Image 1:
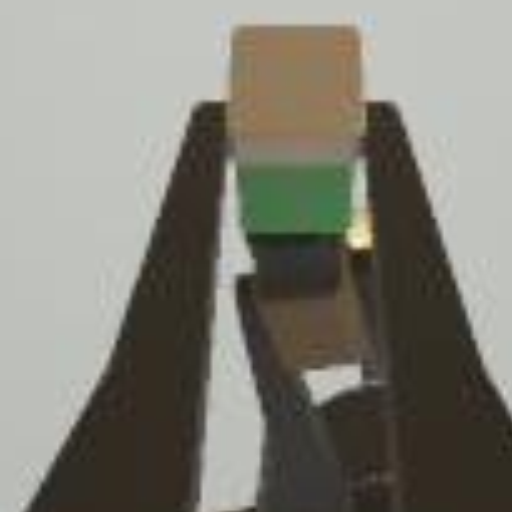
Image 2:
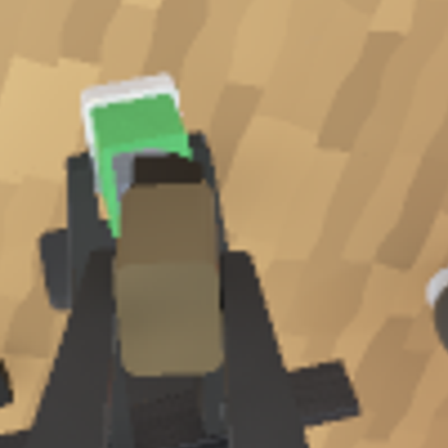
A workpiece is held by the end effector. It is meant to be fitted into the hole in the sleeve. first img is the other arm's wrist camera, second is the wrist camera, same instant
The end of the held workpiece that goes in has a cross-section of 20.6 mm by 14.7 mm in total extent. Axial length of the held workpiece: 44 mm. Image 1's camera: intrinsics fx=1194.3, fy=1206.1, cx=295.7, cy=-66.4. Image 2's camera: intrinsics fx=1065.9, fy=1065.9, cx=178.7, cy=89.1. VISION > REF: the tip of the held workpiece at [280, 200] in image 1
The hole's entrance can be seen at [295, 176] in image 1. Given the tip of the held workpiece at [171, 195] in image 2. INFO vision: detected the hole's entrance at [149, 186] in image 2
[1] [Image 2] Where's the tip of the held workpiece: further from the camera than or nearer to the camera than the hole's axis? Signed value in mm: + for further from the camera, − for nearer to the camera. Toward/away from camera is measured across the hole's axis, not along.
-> -6.7

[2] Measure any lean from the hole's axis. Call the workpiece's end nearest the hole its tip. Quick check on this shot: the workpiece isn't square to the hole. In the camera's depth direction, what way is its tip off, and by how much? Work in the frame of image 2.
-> Away from the camera, 11°

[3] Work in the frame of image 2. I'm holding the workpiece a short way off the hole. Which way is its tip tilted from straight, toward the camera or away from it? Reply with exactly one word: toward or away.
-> away

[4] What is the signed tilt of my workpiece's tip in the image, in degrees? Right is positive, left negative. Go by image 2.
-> 10°

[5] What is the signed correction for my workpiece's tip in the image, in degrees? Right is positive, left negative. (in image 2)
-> -10°
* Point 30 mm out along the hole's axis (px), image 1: [295, 286]
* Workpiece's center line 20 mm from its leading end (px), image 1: [300, 256]
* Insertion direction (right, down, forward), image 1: [0.00, -0.83, -0.56]
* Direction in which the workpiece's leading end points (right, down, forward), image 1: [-0.19, -0.71, -0.67]
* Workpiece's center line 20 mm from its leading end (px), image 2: [170, 245]
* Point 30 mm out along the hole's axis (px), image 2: [175, 272]
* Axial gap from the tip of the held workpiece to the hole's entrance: 13.9 mm
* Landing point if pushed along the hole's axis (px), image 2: [159, 158]
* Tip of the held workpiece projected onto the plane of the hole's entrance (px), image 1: [279, 148]

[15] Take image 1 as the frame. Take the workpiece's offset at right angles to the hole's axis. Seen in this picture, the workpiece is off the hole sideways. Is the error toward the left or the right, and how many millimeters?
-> Toward the left, 2.9 mm
